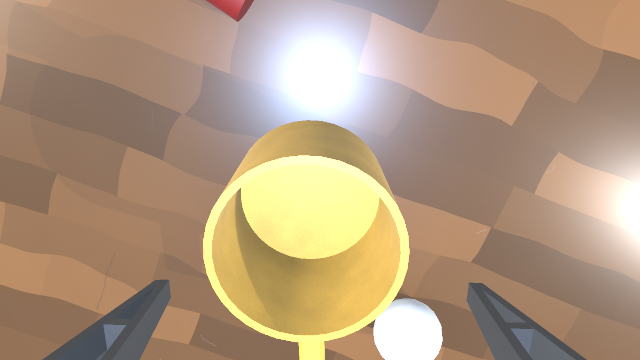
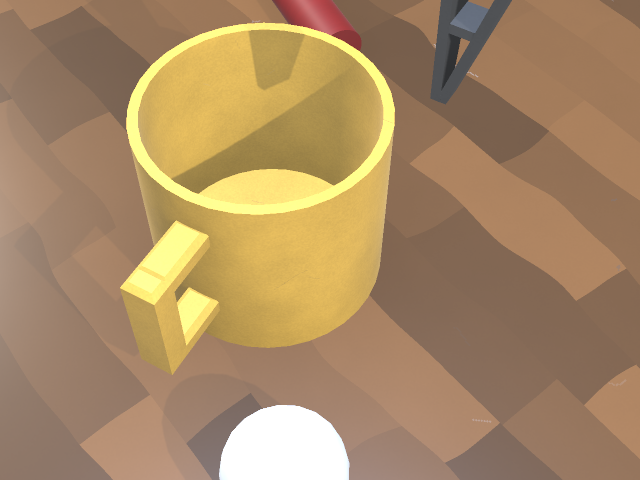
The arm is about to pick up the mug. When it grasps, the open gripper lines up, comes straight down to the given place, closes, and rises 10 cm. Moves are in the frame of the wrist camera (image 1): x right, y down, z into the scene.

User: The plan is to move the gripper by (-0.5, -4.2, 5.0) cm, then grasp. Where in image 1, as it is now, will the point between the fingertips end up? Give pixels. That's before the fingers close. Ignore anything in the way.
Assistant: (308, 169)

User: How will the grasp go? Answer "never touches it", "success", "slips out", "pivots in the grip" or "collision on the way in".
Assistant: slips out

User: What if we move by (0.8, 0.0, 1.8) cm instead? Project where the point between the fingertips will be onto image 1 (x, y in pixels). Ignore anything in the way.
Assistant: (339, 278)

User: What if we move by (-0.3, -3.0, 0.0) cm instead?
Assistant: (308, 201)

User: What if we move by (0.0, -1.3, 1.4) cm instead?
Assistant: (318, 245)

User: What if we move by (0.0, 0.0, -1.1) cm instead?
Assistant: (318, 298)
